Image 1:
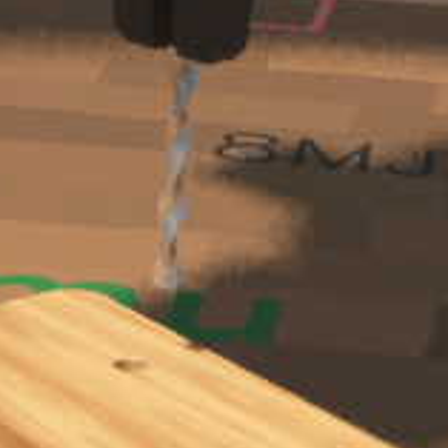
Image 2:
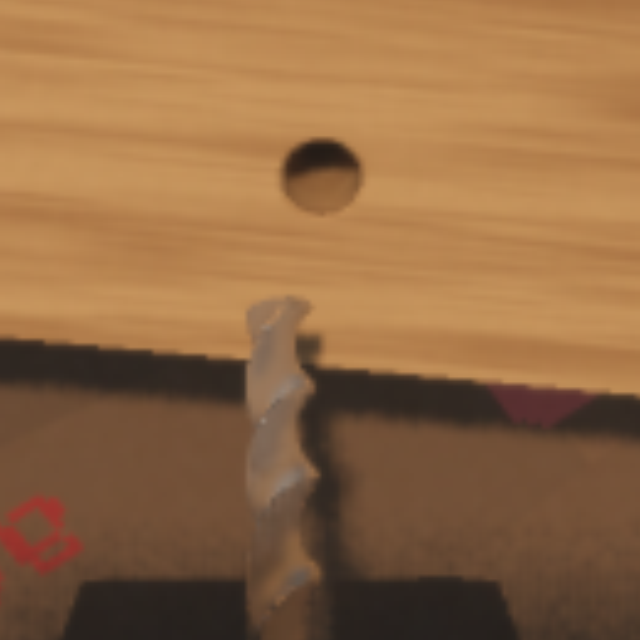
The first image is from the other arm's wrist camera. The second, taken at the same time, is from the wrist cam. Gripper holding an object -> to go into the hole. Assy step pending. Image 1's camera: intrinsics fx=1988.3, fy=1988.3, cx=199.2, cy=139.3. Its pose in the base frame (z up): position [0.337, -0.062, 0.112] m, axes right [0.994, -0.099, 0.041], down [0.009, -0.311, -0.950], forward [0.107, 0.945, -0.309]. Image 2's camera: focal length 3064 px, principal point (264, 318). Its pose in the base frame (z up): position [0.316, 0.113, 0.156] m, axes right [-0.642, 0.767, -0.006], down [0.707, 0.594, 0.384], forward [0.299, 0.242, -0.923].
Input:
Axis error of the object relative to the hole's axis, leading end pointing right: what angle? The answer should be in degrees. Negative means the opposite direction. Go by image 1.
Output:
-3
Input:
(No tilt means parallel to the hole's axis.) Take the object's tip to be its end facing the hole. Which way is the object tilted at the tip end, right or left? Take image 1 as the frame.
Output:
Left
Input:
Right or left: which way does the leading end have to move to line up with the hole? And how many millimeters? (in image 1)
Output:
3.5 mm left
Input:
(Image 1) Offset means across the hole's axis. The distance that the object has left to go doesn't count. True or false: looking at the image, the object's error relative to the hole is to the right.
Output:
True
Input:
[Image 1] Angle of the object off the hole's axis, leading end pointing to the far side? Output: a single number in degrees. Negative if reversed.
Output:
-4
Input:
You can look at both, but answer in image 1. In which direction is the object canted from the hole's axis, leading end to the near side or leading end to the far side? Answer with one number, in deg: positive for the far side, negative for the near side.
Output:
-4
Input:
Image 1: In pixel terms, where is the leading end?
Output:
(164, 286)
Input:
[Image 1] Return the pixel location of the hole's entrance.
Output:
(131, 363)
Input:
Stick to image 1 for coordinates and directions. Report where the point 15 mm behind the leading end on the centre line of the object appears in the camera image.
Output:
(175, 159)
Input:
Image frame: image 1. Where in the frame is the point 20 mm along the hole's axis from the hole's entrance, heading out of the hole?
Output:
(136, 200)
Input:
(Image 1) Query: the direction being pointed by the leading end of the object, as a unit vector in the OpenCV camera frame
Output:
[-0.09, 0.97, 0.25]
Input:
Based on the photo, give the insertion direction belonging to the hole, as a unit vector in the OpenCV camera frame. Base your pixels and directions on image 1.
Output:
[-0.04, 0.95, 0.31]
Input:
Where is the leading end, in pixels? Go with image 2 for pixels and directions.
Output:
(278, 310)
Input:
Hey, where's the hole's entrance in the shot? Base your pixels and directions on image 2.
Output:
(321, 179)
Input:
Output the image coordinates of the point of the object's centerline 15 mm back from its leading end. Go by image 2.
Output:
(282, 474)
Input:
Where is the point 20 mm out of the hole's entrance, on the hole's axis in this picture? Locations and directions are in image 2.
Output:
(327, 342)
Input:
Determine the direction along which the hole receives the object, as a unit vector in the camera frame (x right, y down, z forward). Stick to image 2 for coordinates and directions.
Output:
[0.01, -0.38, 0.92]
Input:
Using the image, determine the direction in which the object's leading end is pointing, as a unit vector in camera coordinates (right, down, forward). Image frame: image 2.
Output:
[-0.01, -0.45, 0.89]
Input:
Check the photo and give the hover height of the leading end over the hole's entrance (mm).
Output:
9.5
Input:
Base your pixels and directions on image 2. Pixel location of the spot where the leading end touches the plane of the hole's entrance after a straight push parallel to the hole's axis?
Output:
(279, 235)
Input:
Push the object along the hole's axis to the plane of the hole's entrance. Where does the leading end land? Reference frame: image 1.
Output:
(161, 362)
